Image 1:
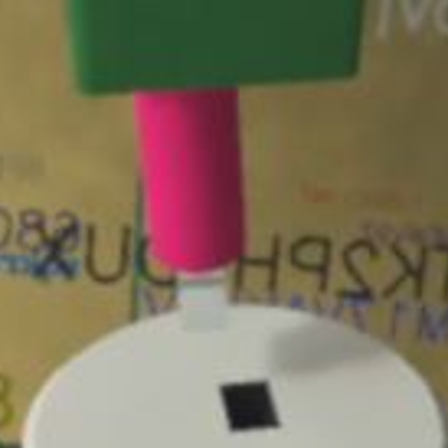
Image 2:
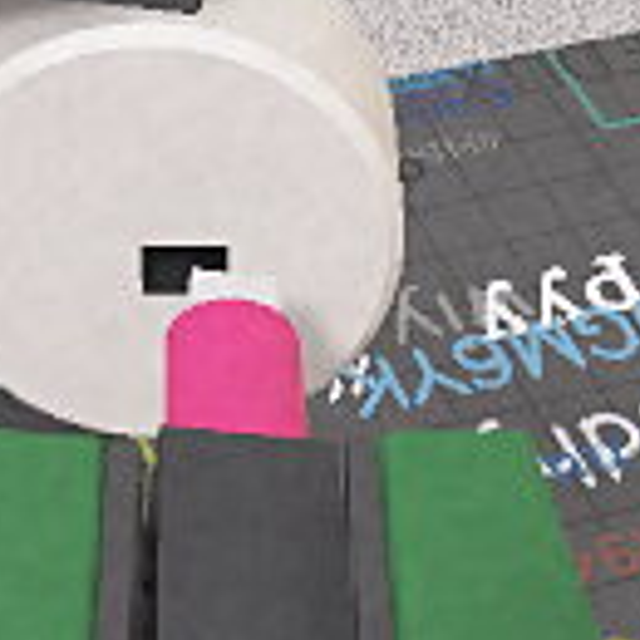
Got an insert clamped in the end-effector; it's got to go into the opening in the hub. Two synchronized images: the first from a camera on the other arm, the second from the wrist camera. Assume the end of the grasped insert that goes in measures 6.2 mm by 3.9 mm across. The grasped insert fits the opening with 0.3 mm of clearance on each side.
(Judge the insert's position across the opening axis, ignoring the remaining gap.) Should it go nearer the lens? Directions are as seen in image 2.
No
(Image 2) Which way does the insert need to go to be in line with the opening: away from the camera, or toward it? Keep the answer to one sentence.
It needs to go away from the camera.
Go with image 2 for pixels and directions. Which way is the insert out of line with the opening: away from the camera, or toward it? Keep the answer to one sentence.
It is out of line toward the camera.
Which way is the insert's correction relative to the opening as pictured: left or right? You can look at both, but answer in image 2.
Left
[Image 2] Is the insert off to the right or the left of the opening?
It's off to the right.
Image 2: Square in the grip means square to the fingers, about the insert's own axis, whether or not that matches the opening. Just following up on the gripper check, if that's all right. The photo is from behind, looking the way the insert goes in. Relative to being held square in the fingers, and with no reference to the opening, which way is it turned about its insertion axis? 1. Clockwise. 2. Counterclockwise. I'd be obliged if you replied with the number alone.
1
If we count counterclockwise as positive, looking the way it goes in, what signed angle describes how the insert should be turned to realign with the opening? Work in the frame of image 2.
9°
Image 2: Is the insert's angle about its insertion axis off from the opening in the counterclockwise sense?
No.
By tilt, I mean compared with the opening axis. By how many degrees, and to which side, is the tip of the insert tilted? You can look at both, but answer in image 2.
2° to the left
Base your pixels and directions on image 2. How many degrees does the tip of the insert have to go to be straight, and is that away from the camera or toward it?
3°, toward the camera
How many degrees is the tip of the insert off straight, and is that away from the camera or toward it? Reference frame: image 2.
3°, away from the camera
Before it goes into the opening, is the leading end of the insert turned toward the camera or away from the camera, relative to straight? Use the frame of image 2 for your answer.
away
